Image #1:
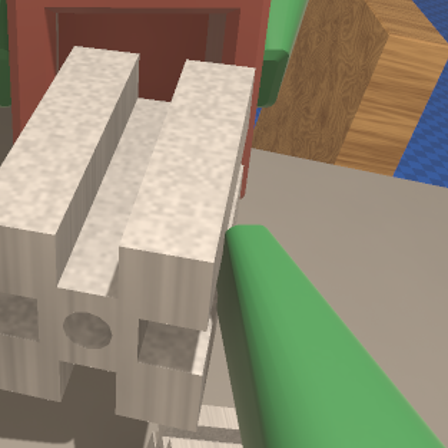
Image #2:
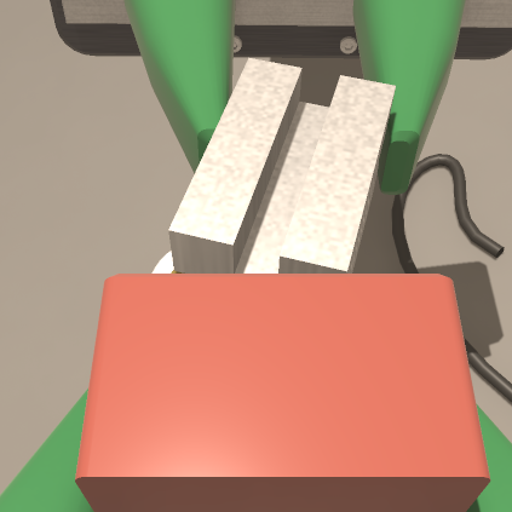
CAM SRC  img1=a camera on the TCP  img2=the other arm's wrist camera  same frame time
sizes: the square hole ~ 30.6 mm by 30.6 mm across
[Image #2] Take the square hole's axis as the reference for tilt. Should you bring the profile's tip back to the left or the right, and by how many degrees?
The right, 16°
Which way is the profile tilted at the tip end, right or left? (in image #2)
Left
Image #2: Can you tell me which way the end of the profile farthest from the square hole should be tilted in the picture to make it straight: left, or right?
Left
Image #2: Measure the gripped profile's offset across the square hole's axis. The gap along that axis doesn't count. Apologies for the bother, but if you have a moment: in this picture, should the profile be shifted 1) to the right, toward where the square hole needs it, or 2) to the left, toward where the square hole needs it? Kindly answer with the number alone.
1
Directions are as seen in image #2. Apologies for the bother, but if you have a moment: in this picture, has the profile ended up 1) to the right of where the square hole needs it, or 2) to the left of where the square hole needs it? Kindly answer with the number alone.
2
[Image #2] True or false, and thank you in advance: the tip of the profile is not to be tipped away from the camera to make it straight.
False
